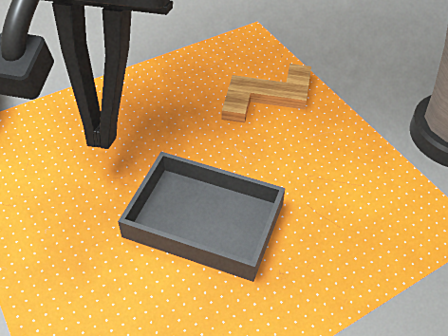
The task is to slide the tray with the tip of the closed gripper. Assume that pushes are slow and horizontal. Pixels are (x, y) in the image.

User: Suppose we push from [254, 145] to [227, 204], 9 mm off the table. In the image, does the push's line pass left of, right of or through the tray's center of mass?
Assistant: Right of it

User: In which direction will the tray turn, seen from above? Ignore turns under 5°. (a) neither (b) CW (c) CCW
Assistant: b
